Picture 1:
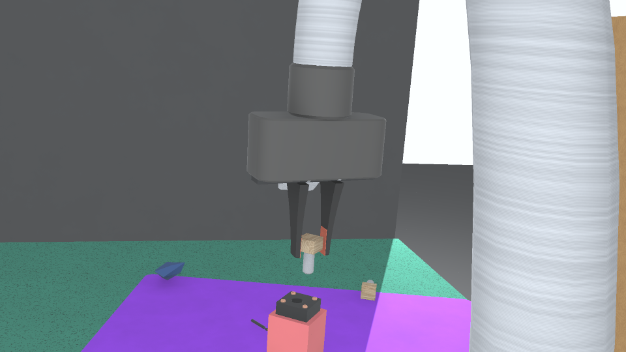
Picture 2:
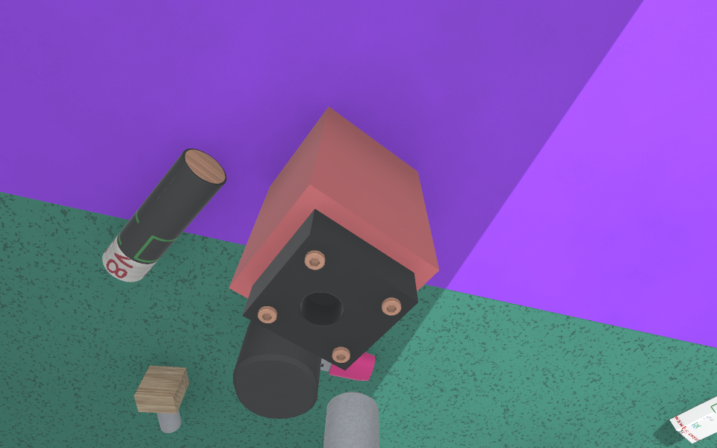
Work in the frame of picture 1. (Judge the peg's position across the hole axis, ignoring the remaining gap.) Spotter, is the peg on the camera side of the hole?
No

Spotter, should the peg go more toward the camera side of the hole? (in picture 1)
Yes

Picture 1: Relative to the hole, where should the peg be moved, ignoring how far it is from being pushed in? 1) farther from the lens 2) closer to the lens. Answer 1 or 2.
2

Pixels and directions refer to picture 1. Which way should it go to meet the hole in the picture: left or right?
Left

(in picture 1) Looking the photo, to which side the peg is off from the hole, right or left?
Right
